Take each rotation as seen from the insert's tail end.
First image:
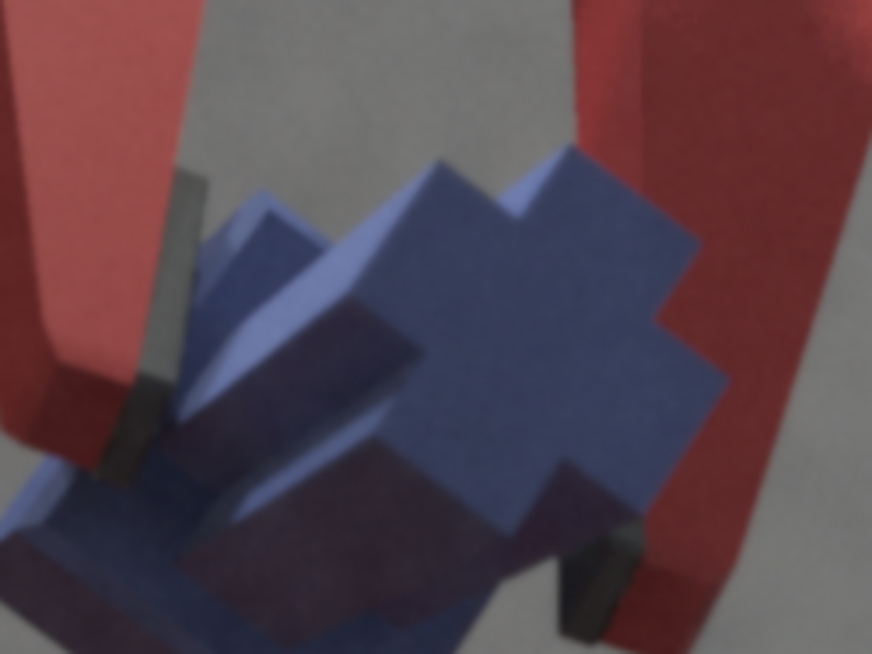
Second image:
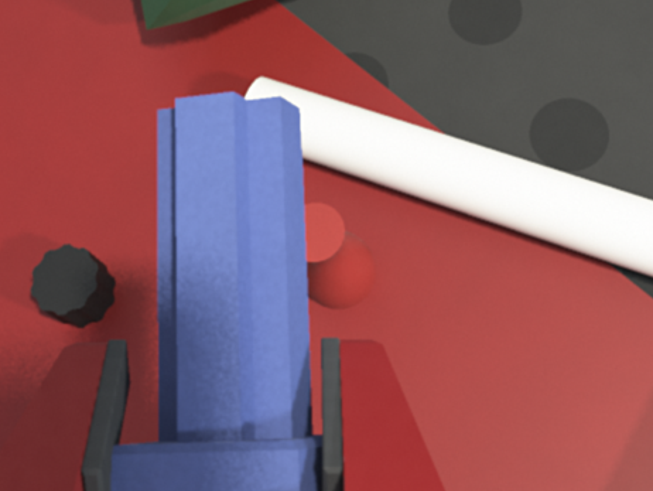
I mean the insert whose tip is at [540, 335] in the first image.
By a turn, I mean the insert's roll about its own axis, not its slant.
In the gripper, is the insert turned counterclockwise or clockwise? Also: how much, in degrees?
18 degrees counterclockwise
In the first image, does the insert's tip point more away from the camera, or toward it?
toward
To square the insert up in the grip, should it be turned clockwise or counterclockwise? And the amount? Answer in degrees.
18 degrees clockwise
